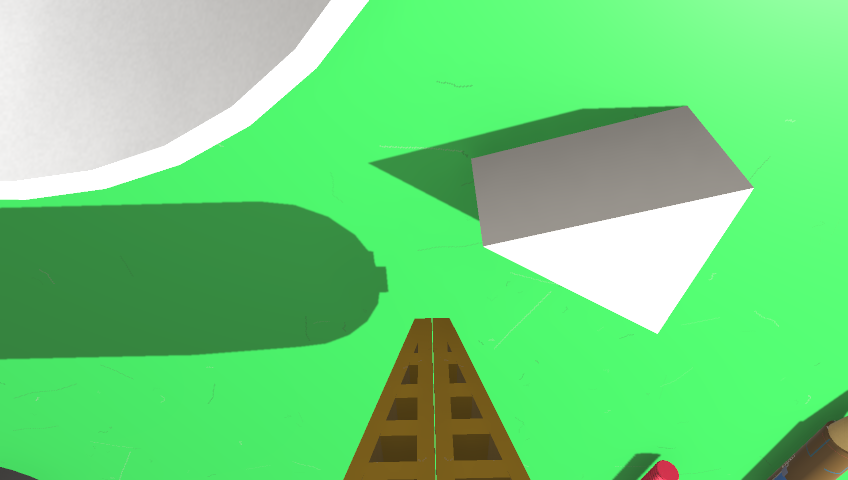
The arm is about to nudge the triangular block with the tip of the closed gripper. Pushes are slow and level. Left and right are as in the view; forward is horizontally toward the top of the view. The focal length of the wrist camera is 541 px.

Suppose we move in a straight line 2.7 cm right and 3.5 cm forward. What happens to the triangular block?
It slides, and turns clockwise by about 35° (seen from above).
